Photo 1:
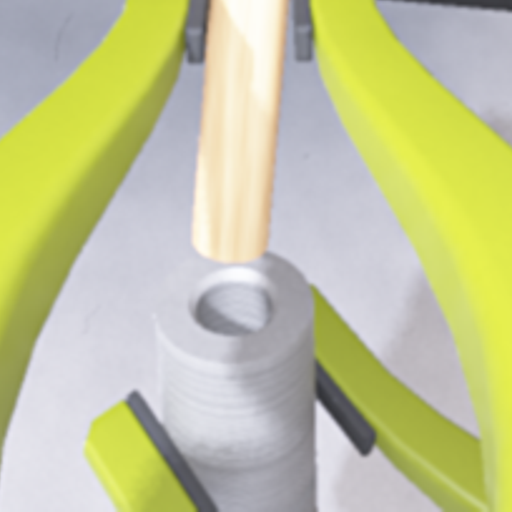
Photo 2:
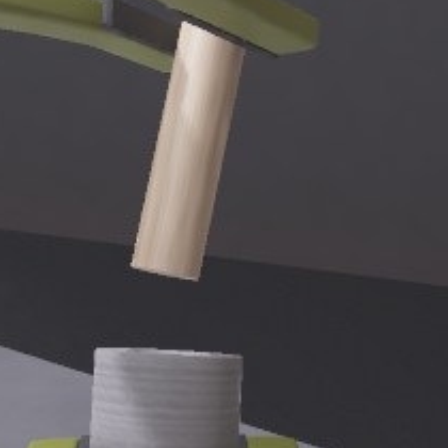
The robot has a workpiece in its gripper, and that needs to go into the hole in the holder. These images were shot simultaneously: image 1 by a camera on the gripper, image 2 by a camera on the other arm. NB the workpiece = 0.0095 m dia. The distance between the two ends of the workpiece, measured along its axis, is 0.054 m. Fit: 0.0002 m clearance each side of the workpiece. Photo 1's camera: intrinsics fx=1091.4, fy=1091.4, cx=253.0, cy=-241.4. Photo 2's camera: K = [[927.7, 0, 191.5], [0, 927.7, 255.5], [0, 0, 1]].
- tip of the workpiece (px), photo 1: [230, 239]
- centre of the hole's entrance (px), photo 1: [234, 301]
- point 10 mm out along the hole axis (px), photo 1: [231, 234]
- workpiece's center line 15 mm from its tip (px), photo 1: [239, 127]
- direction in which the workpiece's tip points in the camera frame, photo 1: [-0.08, 0.98, 0.16]
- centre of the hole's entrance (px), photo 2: [169, 352]
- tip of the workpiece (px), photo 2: [164, 273]
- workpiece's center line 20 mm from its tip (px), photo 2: [193, 133]
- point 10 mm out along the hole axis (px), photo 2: [173, 280]
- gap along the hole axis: 10.9 mm
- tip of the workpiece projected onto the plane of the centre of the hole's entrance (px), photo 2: [160, 352]
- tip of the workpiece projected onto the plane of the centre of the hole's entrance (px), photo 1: [234, 312]
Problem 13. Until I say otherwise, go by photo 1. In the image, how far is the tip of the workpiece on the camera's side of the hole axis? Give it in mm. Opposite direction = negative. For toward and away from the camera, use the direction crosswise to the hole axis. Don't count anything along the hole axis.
2.0
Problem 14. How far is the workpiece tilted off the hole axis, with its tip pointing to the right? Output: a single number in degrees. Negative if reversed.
-6
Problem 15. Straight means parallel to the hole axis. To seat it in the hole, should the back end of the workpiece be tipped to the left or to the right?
left
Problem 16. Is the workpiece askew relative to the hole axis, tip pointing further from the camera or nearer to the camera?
nearer
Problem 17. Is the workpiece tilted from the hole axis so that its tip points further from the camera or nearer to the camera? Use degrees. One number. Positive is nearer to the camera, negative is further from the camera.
5
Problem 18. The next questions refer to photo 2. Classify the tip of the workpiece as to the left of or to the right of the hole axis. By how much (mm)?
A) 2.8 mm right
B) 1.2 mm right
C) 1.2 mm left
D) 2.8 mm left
C
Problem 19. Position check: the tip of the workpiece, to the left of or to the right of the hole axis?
left
